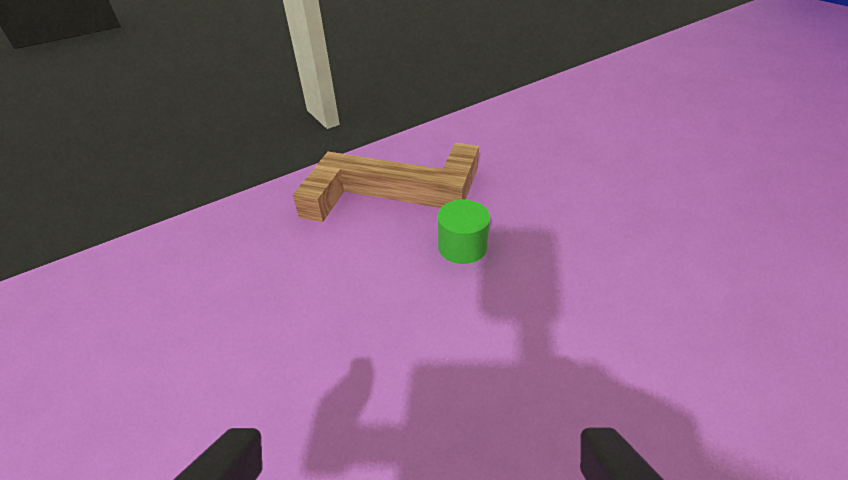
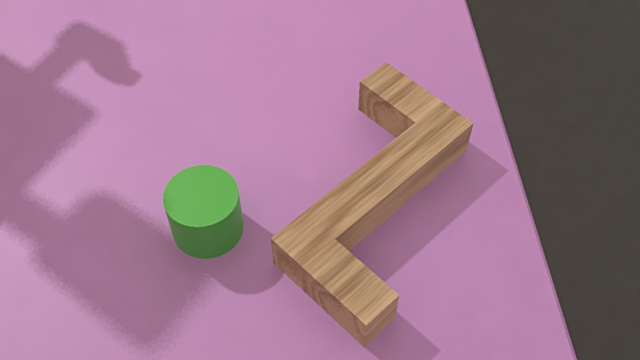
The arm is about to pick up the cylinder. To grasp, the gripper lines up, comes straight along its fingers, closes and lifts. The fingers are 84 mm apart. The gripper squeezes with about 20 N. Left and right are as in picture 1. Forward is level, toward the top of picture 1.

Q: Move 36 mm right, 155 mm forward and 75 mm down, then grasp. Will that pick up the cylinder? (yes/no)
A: no

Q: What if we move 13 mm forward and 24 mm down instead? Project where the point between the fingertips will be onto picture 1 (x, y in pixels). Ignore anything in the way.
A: (421, 441)

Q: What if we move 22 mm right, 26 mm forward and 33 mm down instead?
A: (487, 415)

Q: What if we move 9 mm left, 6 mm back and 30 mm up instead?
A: (373, 421)

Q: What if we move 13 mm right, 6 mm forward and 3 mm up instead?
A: (469, 423)

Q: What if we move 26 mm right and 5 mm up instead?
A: (522, 442)

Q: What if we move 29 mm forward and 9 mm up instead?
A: (419, 338)

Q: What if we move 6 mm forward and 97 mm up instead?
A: (393, 94)
